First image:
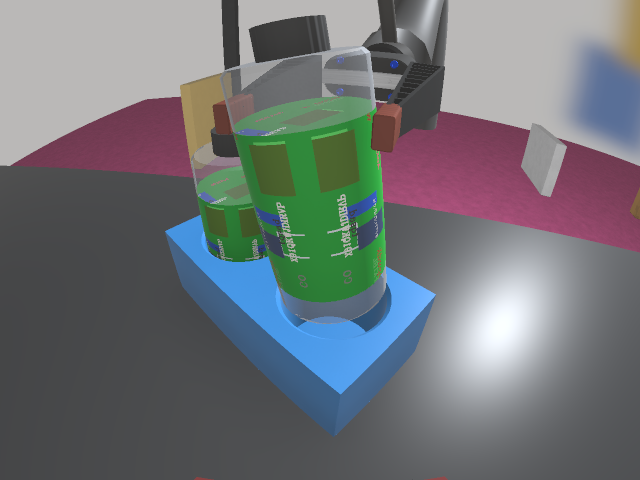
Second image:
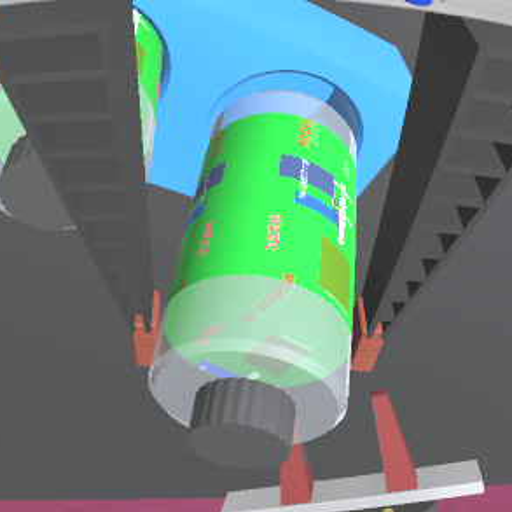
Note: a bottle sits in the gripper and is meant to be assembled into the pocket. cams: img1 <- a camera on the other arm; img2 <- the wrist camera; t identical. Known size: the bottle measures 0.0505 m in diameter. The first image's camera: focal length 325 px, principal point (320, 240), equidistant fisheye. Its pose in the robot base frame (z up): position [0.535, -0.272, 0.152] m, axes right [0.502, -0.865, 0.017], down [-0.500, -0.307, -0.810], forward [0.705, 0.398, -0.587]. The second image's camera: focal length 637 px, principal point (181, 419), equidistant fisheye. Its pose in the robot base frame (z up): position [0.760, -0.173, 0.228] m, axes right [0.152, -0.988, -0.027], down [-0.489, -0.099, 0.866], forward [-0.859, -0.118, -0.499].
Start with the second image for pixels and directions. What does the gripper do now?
Swing the bottle's tail end 10° right, pivoting on its leading end. Then push it straight in.
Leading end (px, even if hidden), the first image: (333, 285)
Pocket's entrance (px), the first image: (334, 293)
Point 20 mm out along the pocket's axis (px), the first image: (336, 261)
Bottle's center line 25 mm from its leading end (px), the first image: (326, 243)
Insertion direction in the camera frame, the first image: [-0.02, 0.81, 0.59]
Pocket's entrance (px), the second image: (283, 139)
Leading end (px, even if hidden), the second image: (283, 146)
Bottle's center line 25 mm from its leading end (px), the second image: (277, 193)
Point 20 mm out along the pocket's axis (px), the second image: (289, 173)
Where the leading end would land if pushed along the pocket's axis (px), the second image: (282, 139)
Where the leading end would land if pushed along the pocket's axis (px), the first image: (332, 293)
